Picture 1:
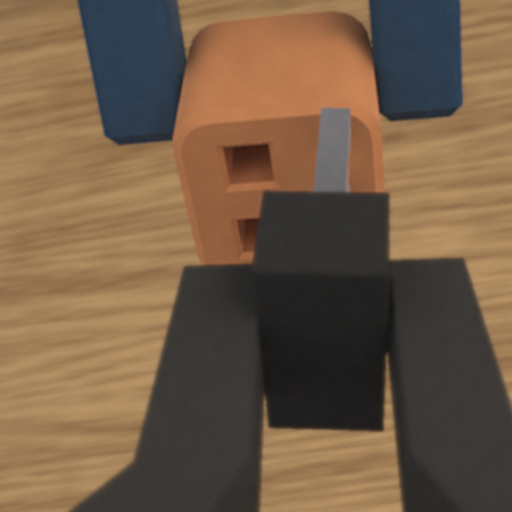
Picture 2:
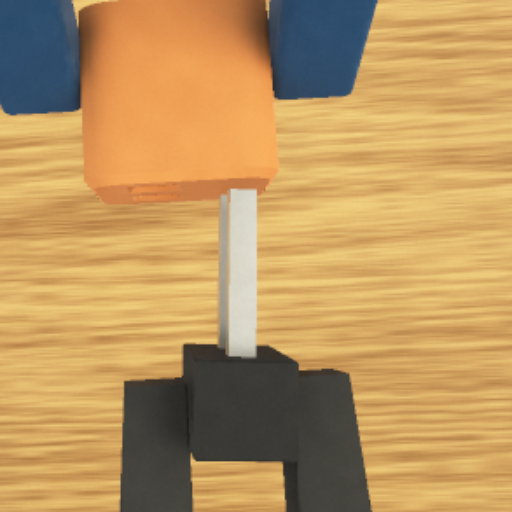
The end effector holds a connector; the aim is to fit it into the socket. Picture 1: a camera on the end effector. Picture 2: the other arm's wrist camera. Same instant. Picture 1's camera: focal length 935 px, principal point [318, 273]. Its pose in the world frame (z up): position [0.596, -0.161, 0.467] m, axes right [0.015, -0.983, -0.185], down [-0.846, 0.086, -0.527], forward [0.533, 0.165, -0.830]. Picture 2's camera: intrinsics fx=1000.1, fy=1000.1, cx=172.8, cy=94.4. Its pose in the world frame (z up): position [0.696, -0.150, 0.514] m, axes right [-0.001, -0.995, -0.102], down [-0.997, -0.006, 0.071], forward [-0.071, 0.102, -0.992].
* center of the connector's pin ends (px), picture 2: [237, 193]
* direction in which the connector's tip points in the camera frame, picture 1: [0.06, -0.70, 0.71]
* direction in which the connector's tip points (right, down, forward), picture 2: [0.02, -0.99, 0.17]

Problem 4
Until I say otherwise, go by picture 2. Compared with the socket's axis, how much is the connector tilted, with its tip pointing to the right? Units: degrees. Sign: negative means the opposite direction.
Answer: 4

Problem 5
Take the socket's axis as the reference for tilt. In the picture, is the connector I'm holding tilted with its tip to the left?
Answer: No
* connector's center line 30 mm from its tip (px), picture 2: [235, 414]
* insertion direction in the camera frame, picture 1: [-0.01, -0.66, 0.75]
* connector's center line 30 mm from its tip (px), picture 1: [324, 331]

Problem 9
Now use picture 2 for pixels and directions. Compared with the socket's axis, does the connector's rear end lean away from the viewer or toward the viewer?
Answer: away
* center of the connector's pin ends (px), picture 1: [336, 158]

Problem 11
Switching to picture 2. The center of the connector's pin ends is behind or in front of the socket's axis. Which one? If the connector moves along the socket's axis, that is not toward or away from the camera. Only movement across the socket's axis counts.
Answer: in front

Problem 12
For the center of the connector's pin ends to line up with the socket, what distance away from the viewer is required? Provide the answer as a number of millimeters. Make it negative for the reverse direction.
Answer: 7.0

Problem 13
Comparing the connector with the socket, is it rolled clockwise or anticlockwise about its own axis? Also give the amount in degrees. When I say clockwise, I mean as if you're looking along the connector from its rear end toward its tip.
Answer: clockwise, 4°
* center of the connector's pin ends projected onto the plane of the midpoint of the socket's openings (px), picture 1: [336, 152]
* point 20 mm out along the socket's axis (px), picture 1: [248, 305]
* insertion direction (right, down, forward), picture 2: [-0.05, -0.98, 0.21]
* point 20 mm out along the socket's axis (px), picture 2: [162, 332]
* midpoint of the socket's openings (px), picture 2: [155, 193]
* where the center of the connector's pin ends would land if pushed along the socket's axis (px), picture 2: [236, 183]
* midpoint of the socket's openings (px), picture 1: [254, 203]
